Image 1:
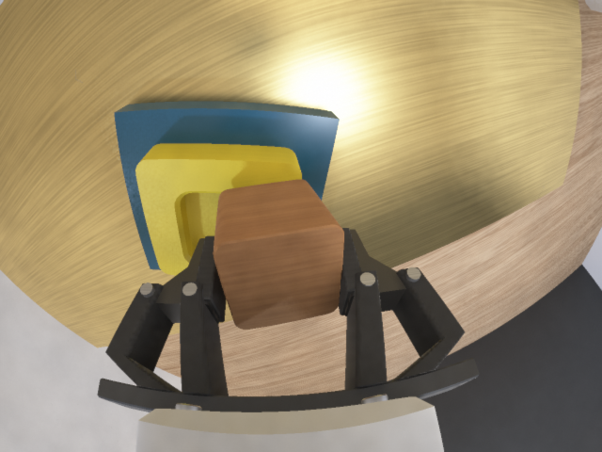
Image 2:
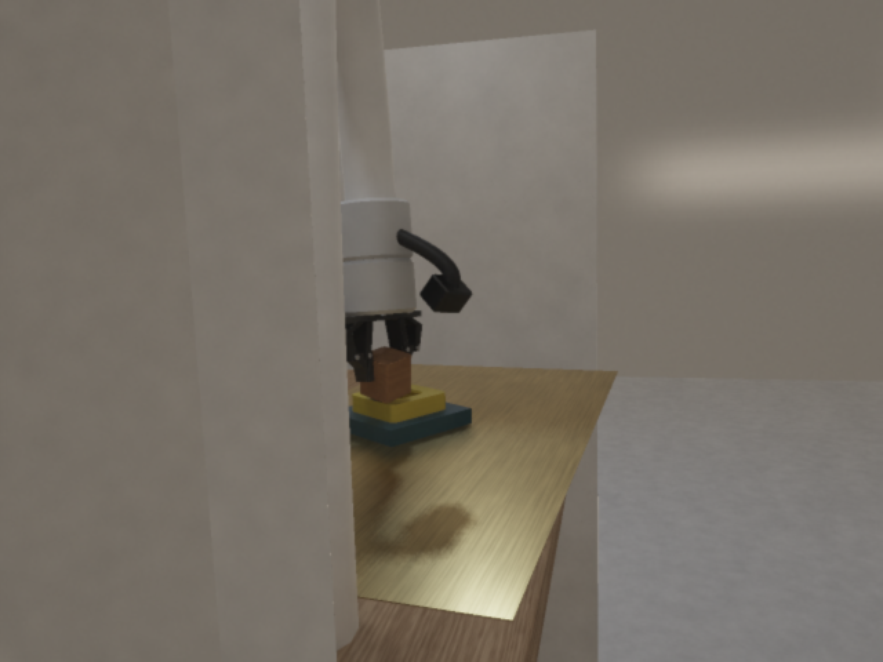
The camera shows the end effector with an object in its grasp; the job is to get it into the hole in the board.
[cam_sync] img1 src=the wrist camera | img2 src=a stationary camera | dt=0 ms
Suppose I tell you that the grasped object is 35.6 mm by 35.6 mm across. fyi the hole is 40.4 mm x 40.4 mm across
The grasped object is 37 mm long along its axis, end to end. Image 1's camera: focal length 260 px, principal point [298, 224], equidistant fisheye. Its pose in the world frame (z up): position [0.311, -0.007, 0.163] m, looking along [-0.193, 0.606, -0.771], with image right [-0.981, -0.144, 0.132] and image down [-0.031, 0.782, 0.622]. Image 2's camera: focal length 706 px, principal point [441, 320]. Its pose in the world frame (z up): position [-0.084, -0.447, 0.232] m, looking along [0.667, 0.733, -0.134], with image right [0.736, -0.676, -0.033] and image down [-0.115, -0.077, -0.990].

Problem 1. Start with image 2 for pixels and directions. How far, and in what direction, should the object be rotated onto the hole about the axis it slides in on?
9 degrees clockwise

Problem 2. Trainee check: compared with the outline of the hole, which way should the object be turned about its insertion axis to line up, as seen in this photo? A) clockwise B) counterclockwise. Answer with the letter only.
A

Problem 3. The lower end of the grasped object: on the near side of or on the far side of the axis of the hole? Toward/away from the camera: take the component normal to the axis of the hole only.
Near side

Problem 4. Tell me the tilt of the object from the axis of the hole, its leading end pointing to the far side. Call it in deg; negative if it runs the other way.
+10

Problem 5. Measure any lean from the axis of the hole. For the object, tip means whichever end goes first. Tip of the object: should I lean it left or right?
Right.

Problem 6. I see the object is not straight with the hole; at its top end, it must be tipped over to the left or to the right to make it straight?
It must be tipped to the left.
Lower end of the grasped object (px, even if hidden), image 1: [268, 224]
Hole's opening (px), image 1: [226, 234]
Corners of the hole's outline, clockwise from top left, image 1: [177, 194], [275, 198], [268, 266], [188, 263]
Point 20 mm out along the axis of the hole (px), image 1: [223, 268]
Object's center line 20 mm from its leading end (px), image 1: [275, 252]
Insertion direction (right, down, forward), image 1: [-0.13, -0.62, 0.77]
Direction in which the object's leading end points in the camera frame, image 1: [-0.23, -0.48, 0.85]
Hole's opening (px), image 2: [393, 393]
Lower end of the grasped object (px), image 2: [385, 392]
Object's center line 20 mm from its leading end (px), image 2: [385, 372]
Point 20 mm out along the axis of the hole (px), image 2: [392, 372]
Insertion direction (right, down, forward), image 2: [0.03, 0.99, 0.13]
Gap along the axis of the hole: 0.55 cm
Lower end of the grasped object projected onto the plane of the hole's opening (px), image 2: [385, 398]
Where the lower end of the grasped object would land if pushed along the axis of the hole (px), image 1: [267, 216]

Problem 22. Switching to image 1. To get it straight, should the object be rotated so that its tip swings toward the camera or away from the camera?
Toward the camera

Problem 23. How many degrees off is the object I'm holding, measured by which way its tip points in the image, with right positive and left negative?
-4°

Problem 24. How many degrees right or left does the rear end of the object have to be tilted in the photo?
4° left.
